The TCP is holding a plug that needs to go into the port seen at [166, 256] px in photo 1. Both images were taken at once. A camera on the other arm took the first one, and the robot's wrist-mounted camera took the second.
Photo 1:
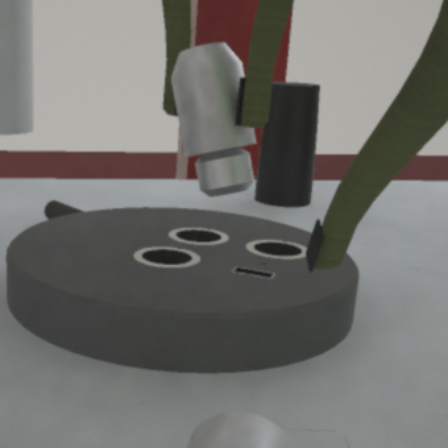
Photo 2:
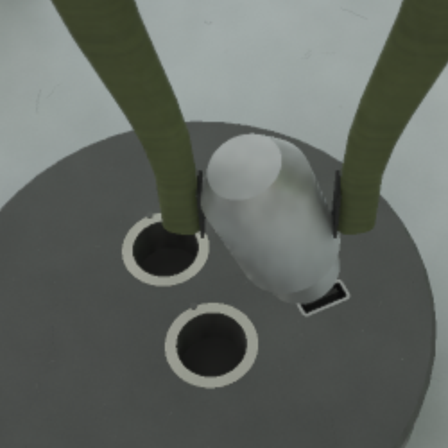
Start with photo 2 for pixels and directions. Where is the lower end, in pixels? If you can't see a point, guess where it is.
(305, 274)
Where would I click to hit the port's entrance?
(211, 344)
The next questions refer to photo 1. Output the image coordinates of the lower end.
(228, 193)
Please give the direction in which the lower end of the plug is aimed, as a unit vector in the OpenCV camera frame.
[0.19, 0.98, 0.09]
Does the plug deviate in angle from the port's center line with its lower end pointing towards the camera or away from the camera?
towards
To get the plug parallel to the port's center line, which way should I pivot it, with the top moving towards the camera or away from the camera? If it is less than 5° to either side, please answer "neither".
towards
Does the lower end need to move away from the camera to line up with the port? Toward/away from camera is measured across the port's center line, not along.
yes
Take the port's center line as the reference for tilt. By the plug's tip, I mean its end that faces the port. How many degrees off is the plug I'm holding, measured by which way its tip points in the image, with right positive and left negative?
14.3°
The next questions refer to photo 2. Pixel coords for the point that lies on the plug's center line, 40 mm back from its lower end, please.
(253, 183)
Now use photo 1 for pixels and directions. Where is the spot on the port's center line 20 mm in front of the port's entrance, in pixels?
(169, 201)
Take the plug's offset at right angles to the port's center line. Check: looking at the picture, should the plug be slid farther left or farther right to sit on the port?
Farther left
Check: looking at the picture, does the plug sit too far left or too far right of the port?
Too far right
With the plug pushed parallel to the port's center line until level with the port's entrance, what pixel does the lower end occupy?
(222, 272)
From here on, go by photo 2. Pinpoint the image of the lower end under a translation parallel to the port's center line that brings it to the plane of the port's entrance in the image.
(300, 327)
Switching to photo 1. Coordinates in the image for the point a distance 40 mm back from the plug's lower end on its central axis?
(205, 69)
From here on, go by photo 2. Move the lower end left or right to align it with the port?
left
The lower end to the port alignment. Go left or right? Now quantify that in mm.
left, 23 mm
